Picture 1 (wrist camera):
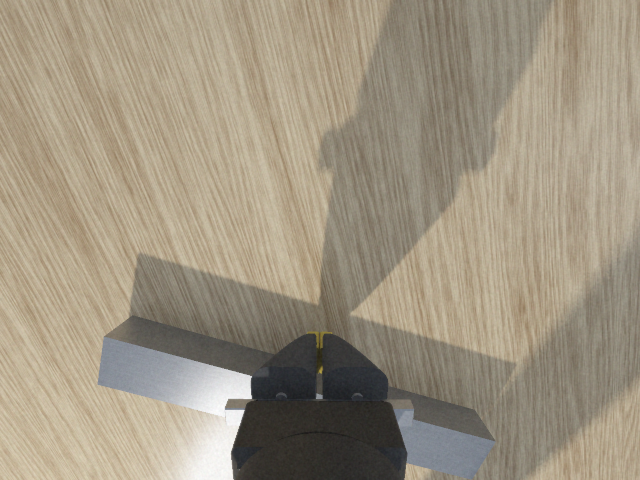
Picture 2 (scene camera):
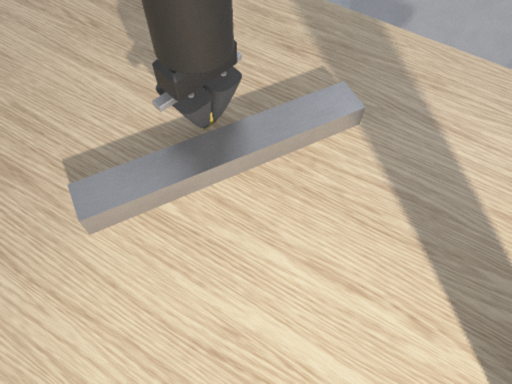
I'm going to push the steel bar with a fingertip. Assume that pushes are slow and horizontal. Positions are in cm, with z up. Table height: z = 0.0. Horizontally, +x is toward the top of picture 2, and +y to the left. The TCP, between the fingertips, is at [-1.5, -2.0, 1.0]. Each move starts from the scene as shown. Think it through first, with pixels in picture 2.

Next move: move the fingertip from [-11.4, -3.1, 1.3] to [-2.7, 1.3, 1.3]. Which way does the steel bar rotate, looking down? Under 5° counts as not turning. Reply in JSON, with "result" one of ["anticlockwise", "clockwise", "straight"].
Center of mass: [227, 151]
Path: [210, 214] to [166, 127]
Looking along the push, its line passes 3.7 cm left of the center of mass.
Pushing on the left turns it clockwise.
Answer: {"result": "clockwise"}

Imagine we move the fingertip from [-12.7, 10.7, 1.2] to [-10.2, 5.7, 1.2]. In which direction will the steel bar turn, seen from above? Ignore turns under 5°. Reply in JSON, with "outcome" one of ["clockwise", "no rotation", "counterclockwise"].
Center of mass: [227, 151]
Path: [29, 229] to [100, 201]
The line of the push goes through the center of mass.
That leaves almost no lever to turn it.
Answer: {"outcome": "no rotation"}
